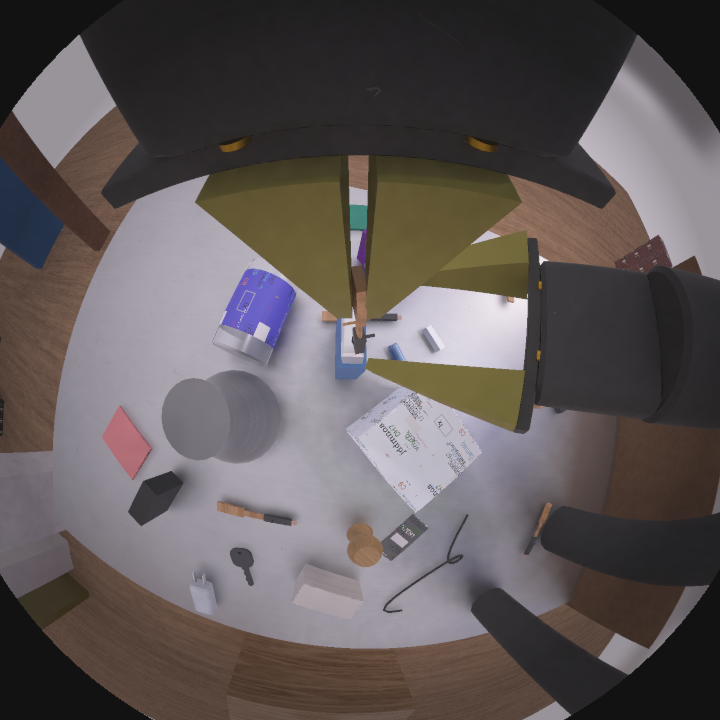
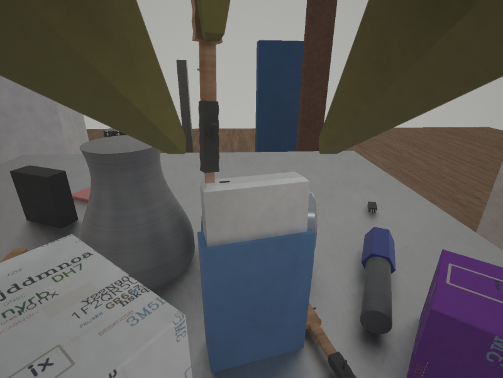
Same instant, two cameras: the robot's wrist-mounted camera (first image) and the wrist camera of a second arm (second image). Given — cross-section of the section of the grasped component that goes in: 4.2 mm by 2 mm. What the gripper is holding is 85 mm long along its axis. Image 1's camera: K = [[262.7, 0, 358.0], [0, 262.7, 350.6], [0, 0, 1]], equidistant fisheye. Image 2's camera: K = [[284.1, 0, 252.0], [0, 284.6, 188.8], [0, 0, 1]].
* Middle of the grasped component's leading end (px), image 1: [358, 350]
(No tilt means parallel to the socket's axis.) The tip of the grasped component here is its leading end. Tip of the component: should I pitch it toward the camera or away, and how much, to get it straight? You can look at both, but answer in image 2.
Away, 2°
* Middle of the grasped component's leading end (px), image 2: [209, 182]
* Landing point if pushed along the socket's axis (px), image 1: [358, 350]
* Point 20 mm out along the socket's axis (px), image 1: [353, 330]
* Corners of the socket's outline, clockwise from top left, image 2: [218, 181], [229, 180], [230, 182], [219, 183]
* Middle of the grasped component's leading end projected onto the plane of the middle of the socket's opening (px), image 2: [210, 185]
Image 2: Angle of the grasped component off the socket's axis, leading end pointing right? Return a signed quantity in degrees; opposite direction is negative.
-3
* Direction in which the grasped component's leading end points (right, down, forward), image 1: [0.00, 0.27, 0.96]
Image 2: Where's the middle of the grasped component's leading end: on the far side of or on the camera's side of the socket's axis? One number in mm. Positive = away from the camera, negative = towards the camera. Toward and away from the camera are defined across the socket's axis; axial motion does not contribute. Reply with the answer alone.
-4.3
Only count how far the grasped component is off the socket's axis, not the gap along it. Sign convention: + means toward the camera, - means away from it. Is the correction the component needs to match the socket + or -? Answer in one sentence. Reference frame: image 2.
The correction is -.
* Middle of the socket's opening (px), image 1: [353, 339]
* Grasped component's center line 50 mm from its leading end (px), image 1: [359, 319]
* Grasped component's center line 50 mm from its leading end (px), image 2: [207, 56]
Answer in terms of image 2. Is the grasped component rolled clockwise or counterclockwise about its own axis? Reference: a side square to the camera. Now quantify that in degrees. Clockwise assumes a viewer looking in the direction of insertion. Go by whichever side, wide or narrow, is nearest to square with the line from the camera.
Unclear from this view: somewhere between 2 degrees clockwise and 46 degrees counterclockwise. A closer look or another angle would help.
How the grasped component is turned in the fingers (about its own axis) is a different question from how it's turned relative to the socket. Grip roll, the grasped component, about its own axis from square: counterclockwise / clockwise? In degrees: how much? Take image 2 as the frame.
Can't tell exactly from this view: probably between 2 degrees counterclockwise and 37 degrees counterclockwise. A closer look or another angle would help.
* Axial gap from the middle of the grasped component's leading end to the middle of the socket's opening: 1.2 mm
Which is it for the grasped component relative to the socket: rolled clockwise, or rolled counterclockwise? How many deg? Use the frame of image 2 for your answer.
Can't tell exactly from this view: somewhere between 19 degrees clockwise and 16 degrees counterclockwise. I'd look again from closer, or from another side.
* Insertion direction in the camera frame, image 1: [-0.02, 0.22, 0.98]
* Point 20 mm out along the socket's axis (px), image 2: [222, 137]
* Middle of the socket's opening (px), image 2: [224, 181]
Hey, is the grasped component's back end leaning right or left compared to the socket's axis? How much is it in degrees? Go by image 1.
Left, 1 degree
